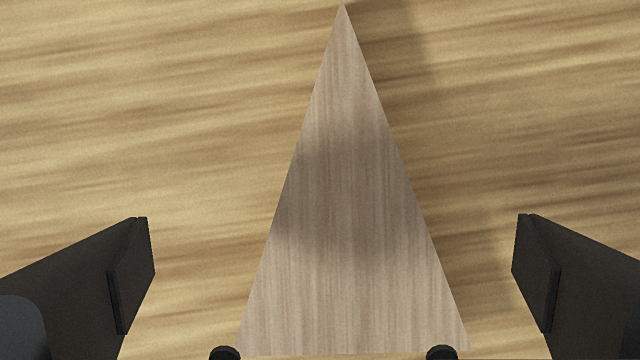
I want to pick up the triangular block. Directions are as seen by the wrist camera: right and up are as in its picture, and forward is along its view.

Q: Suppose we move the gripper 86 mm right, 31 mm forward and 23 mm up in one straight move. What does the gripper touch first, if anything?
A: The triangular block

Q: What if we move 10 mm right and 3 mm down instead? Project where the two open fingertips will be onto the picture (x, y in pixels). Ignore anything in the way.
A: [193, 258] and [555, 256]

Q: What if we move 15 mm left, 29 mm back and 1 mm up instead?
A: [39, 257] and [484, 254]

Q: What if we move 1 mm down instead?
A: [151, 249] and [513, 246]

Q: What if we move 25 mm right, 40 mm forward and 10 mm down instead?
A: [267, 264] and [555, 262]
